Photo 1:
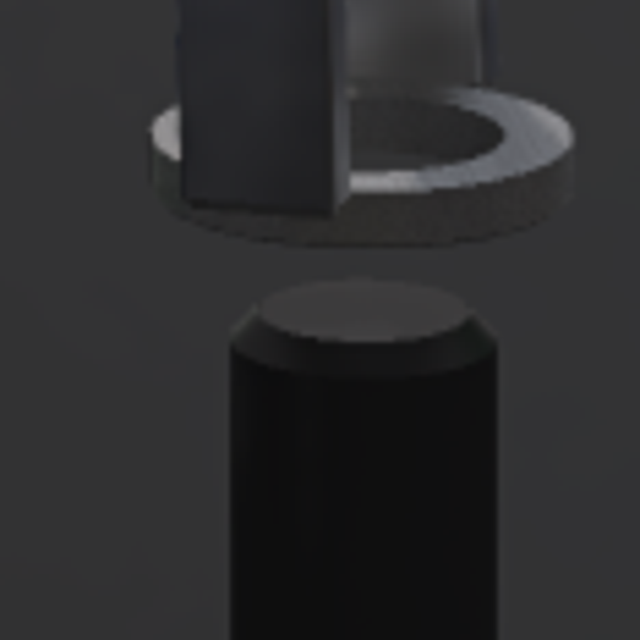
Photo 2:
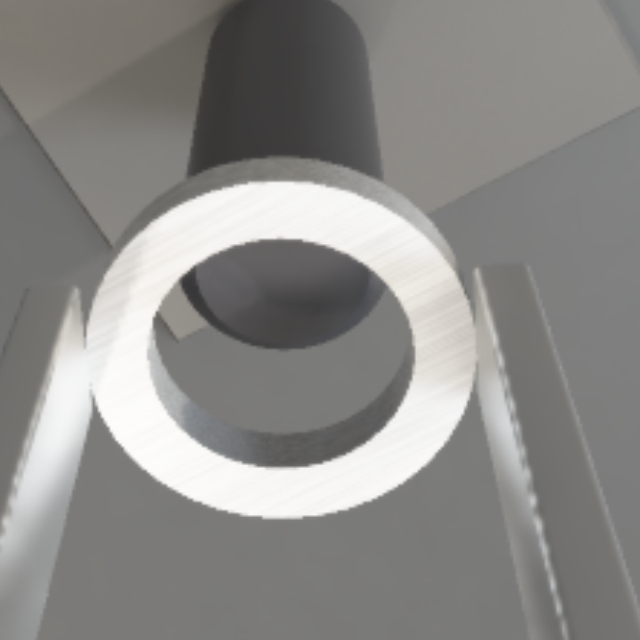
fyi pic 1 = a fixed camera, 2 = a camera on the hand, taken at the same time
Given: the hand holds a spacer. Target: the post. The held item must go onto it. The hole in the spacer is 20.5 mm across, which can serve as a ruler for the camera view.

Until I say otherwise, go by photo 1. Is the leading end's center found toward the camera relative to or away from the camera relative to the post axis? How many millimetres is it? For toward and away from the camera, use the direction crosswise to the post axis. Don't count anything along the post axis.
0 mm
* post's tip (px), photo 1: (363, 310)
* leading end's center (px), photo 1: (361, 190)
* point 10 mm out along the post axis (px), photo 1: (363, 171)
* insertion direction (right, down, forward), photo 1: [0.01, 1.00, 0.08]
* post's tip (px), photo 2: (283, 268)
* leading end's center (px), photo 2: (281, 325)
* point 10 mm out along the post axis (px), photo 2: (281, 337)
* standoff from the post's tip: 9 mm
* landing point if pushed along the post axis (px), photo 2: (282, 266)
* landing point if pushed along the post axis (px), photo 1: (361, 310)
